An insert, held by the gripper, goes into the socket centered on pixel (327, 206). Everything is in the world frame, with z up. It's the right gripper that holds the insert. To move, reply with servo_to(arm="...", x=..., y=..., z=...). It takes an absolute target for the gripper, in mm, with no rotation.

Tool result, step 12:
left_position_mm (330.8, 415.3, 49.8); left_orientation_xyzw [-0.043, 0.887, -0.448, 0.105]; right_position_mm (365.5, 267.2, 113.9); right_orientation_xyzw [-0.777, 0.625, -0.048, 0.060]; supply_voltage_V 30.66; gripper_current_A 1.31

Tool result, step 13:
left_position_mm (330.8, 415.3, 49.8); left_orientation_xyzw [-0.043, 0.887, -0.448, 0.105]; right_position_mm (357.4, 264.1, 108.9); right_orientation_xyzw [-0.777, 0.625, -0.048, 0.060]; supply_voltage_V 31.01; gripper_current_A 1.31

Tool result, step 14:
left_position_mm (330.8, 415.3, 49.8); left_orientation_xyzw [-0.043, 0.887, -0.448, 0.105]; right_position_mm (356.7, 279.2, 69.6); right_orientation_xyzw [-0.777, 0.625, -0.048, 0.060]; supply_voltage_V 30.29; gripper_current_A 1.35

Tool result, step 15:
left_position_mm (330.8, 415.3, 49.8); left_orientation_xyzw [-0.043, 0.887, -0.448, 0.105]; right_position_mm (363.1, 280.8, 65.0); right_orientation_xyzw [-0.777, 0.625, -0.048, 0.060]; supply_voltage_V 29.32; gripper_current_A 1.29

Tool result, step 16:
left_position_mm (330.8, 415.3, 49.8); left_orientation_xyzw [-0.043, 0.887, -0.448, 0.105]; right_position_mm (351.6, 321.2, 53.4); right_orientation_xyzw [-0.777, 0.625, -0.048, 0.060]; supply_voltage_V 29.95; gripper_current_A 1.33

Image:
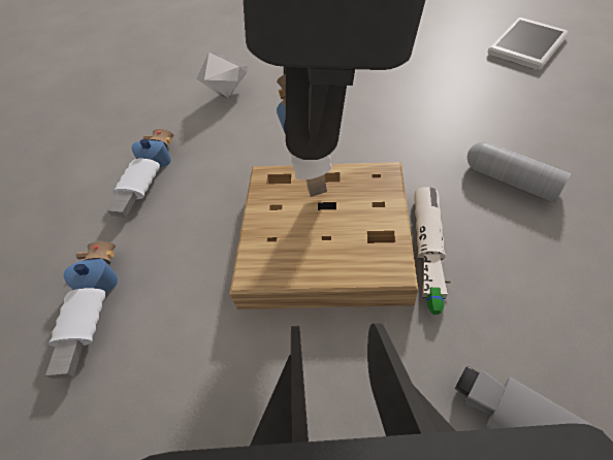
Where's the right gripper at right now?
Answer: (351.6, 321.2, 53.4)
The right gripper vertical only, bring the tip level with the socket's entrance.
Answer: servo_to(arm="right", x=351.6, y=321.2, z=49.5)
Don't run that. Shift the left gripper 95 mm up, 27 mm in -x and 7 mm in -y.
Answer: servo_to(arm="left", x=303.8, y=408.3, z=144.8)
